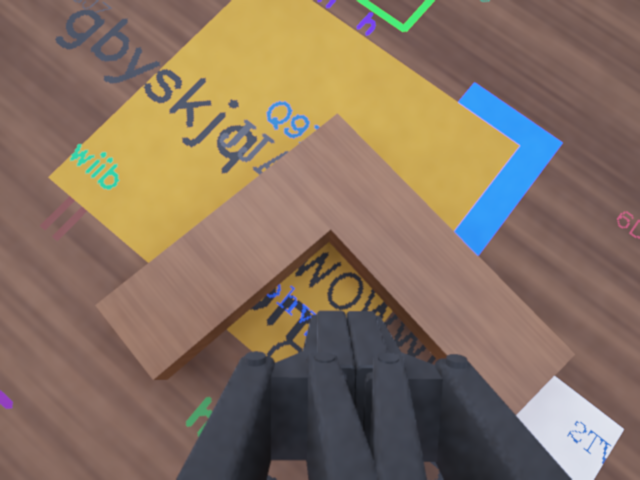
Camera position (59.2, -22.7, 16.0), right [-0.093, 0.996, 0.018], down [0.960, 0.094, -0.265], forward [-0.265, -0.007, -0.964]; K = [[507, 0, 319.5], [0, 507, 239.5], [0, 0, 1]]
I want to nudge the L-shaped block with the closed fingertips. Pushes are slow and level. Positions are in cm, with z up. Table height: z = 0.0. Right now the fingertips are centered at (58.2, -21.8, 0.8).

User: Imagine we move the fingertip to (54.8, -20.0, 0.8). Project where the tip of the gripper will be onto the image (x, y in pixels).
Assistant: (412, 242)

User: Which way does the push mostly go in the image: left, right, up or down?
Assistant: up

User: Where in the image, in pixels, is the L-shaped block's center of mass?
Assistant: (336, 265)

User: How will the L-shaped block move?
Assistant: It slides, and turns counterclockwise by about 25° (seen from above).
